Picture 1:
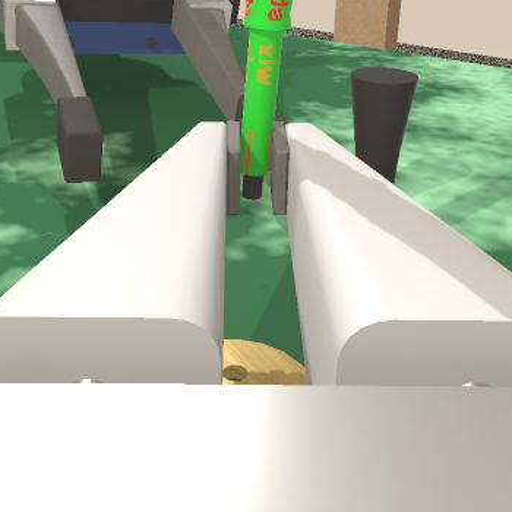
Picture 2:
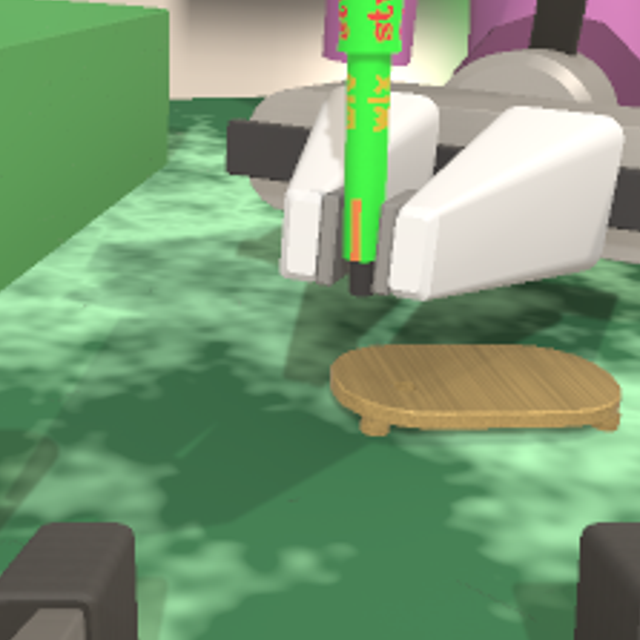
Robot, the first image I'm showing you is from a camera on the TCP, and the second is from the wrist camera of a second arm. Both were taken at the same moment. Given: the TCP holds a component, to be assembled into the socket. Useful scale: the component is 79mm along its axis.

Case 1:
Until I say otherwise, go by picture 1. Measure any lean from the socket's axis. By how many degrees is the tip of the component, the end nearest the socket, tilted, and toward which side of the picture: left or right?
3° to the left
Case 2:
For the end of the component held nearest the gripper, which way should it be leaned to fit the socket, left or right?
left
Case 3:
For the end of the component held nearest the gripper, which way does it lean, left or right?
right
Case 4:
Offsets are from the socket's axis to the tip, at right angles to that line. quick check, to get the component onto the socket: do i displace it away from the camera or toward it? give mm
toward the camera, 24 mm
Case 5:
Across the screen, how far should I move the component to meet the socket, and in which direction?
2 mm to the left
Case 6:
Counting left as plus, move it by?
2 mm
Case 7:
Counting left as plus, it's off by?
-2 mm
